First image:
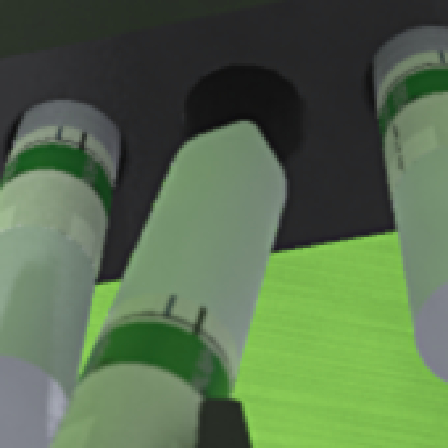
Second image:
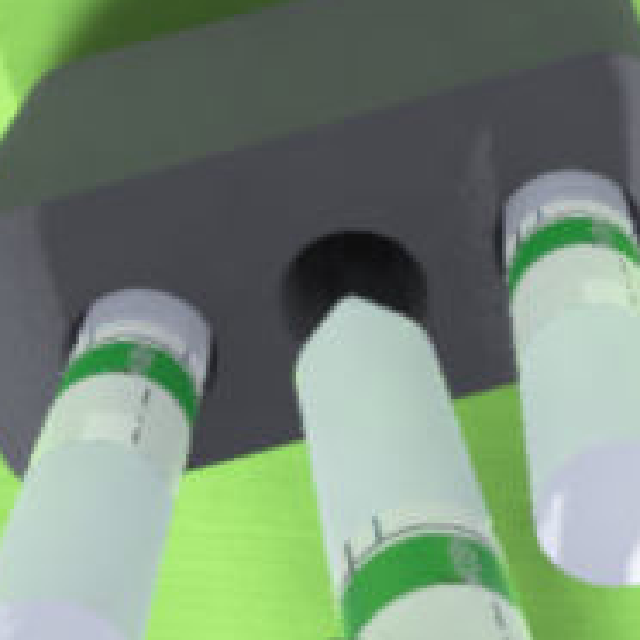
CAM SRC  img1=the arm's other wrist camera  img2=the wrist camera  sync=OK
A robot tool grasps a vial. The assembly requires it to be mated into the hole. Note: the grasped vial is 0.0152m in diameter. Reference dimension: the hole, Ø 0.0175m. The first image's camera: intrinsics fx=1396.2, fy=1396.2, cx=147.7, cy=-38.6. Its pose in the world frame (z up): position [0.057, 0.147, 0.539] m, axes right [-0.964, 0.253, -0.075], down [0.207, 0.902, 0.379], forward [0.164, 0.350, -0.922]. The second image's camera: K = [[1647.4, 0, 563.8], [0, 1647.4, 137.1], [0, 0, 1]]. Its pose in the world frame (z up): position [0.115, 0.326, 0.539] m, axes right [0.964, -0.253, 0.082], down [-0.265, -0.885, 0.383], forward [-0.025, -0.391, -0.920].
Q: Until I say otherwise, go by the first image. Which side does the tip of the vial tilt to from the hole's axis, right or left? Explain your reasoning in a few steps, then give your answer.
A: Tip at (245, 133)
50 mm back along its center line: (166, 357)
If it were straight, that would be at (240, 366)
The difference has a component of 73.8 px left
At about 9.46 px/mm, that's 73.8 / 9.46 = 7.8 mm
Its rear end leans asin(7.8 / 50) = 9° that way, so its tip points right
=> Right
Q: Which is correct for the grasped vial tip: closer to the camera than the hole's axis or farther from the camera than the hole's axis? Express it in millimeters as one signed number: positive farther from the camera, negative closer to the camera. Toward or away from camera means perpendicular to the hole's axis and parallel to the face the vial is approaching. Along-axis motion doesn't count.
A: 0.0
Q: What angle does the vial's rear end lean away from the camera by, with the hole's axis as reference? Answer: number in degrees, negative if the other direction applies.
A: 0
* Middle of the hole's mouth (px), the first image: (244, 121)
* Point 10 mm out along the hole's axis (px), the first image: (243, 157)
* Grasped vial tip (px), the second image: (351, 312)
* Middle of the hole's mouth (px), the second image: (354, 298)
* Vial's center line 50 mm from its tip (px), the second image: (419, 577)
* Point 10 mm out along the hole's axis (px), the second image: (351, 340)
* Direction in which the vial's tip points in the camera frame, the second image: [-0.24, -0.38, 0.89]
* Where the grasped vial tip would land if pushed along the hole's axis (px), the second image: (352, 298)
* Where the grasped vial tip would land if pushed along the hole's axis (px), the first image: (245, 121)
